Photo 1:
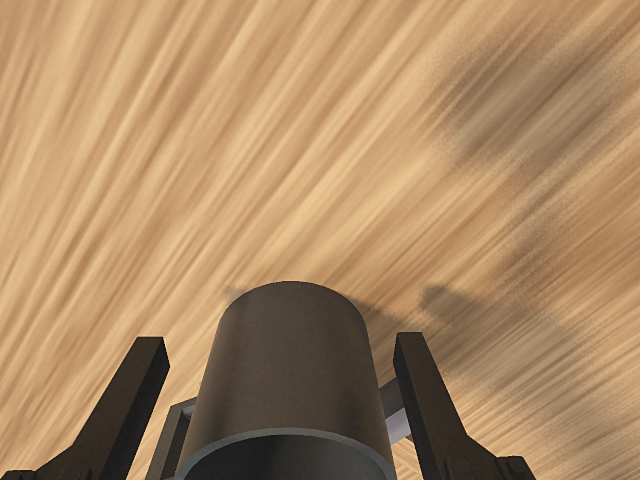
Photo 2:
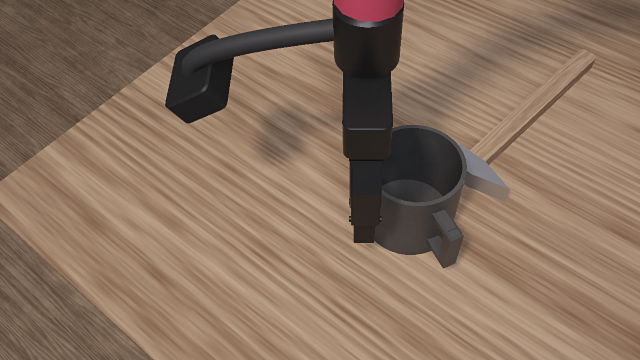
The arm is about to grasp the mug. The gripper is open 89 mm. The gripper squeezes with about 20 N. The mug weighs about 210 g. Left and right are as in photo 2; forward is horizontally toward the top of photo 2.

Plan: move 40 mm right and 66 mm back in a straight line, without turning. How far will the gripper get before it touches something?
About 15 mm
